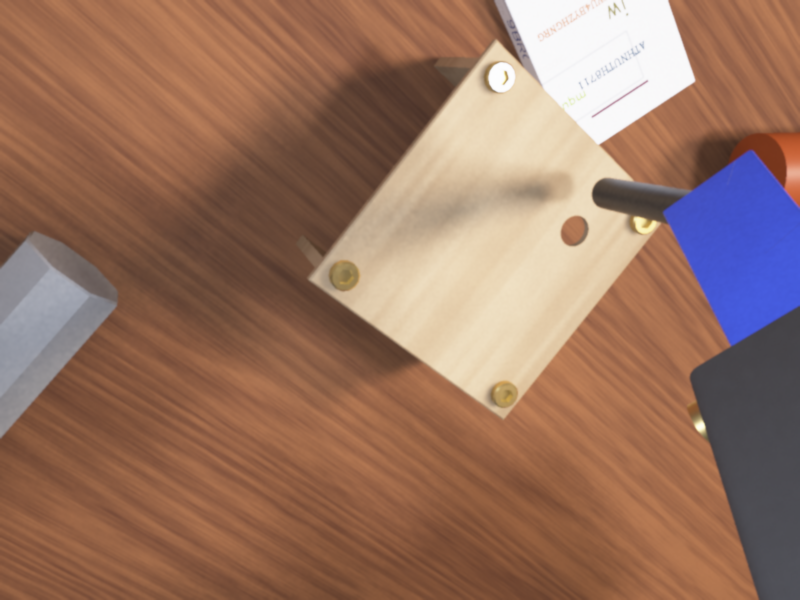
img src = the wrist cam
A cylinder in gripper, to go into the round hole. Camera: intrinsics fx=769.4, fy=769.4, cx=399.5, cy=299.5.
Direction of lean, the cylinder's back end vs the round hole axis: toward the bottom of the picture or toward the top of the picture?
up

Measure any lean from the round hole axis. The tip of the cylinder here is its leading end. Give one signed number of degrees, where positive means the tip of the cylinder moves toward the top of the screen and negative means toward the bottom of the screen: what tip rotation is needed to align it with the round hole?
2

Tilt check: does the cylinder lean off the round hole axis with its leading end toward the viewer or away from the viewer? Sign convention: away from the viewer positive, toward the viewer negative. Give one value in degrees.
6

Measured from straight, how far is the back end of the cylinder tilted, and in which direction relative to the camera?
6°, toward the camera

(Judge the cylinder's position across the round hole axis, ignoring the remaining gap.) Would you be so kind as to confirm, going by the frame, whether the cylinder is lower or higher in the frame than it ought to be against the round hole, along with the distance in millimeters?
Higher, 10.5 mm

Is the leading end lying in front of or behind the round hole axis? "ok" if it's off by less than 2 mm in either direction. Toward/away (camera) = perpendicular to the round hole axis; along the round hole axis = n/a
in front

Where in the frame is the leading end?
(606, 193)

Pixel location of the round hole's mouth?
(574, 231)

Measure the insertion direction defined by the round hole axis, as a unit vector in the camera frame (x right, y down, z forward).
[-0.31, -0.29, 0.91]

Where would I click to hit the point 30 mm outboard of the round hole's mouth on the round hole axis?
(650, 262)

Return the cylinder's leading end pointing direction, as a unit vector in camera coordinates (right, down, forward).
[-0.22, -0.23, 0.95]

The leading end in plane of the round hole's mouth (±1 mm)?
no

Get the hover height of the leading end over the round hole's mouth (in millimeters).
10.9

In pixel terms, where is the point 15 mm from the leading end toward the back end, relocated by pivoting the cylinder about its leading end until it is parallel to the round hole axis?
(646, 205)

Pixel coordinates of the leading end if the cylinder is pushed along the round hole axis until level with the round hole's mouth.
(580, 185)

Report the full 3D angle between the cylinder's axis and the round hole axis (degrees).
7
